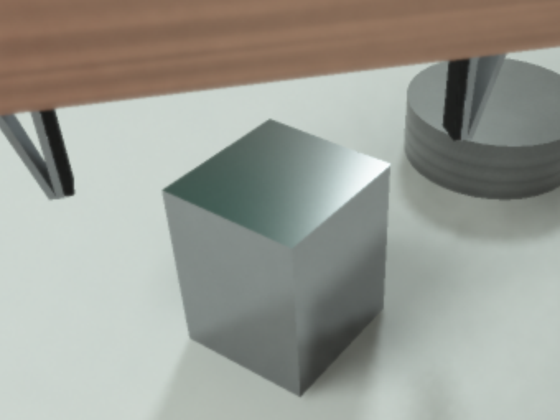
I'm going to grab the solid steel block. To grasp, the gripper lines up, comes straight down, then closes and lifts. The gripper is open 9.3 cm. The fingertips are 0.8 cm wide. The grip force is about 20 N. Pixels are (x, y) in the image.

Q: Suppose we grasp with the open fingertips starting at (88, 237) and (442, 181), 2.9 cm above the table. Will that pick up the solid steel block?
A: No.
